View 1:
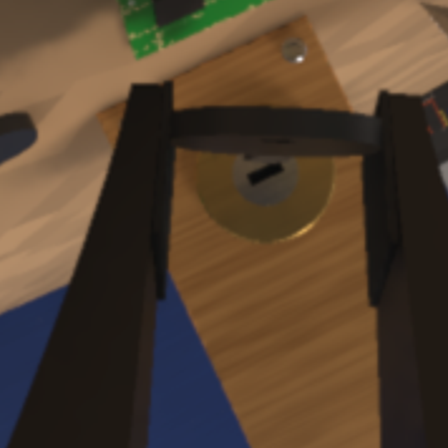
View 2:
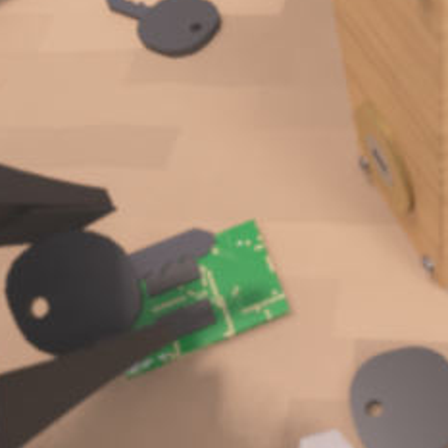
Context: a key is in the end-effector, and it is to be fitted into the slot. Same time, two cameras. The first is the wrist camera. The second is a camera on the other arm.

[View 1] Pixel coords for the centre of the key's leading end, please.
(264, 155)
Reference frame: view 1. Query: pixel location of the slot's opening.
(265, 172)
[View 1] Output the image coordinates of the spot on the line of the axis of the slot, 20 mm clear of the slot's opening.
(266, 163)
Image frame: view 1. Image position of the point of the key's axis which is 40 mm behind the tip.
(279, 125)
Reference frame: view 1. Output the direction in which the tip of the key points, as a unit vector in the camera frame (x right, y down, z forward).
[-0.04, 0.09, 0.99]
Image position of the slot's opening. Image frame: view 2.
(380, 160)
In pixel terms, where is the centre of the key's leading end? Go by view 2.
(214, 237)
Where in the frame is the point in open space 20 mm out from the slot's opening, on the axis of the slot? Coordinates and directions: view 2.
(301, 196)
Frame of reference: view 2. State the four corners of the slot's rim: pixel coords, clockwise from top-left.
(372, 146), (386, 167), (387, 174), (373, 153)
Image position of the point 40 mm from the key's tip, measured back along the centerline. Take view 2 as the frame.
(33, 310)
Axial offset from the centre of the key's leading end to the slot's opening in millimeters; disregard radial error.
41.1 mm
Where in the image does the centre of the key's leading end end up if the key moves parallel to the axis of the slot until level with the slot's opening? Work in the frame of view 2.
(381, 161)
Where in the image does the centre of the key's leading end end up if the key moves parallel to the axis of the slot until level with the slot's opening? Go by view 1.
(263, 176)
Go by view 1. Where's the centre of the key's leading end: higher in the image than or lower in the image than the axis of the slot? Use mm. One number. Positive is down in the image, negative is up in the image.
0.7
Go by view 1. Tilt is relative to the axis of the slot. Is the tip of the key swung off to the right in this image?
No.
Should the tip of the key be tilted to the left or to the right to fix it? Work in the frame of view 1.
The tip should be tilted to the right.
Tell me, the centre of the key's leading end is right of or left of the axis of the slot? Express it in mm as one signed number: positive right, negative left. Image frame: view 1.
-0.5
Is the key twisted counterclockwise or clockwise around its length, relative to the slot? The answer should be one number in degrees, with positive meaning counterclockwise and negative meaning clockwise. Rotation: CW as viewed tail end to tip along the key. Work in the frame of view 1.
-28
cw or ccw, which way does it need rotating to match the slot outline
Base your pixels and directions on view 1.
ccw
